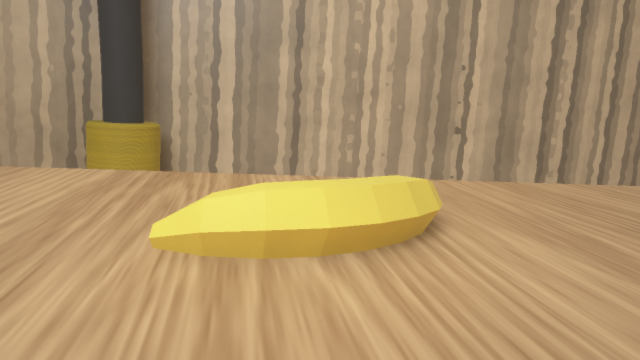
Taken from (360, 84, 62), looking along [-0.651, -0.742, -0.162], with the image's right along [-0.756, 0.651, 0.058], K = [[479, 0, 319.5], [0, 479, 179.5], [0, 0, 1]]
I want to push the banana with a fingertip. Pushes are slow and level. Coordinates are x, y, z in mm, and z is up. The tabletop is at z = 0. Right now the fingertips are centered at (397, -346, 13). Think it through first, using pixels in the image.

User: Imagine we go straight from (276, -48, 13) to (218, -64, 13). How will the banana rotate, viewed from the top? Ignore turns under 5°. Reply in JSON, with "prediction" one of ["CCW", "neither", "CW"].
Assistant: Center of mass: (345, 212)
Path: (244, 245) to (338, 215)
The line of the push goes through the center of mass.
The fingertip meets that side 50° from head-on, so it slides along it, and the force ends up left of the center of mass.
That turns it clockwise.
Answer: {"prediction": "CW"}
